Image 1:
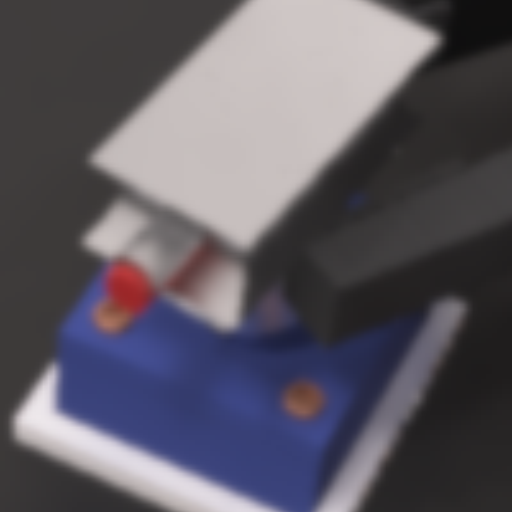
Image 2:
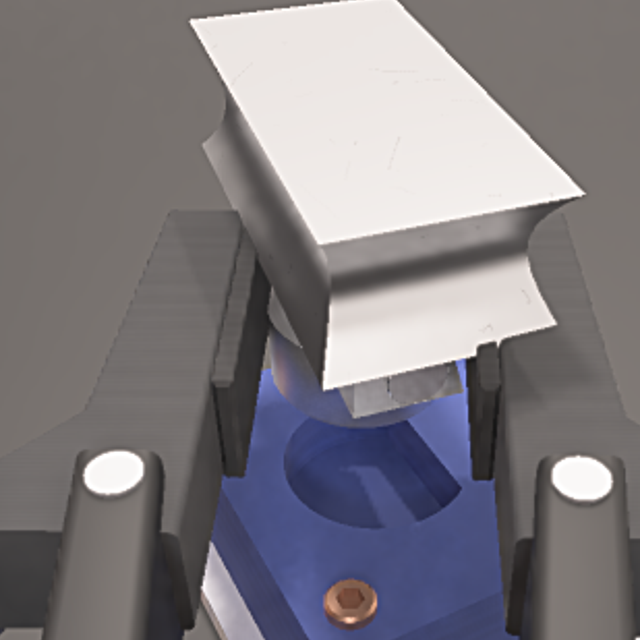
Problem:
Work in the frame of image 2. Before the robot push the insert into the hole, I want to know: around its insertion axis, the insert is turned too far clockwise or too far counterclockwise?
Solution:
Too far clockwise
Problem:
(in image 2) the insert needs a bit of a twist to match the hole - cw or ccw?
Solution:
ccw
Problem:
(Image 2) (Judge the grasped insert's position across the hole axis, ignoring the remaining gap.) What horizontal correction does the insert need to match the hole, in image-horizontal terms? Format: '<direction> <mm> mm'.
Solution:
right 1.8 mm
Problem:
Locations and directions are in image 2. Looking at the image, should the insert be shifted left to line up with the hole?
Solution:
No
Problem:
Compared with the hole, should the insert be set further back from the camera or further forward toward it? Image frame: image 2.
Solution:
Further forward
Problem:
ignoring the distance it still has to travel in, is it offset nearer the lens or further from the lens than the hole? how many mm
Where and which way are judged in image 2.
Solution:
further from the lens, 6.5 mm
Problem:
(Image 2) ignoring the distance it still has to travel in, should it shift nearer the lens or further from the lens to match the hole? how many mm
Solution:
nearer the lens, 6.5 mm
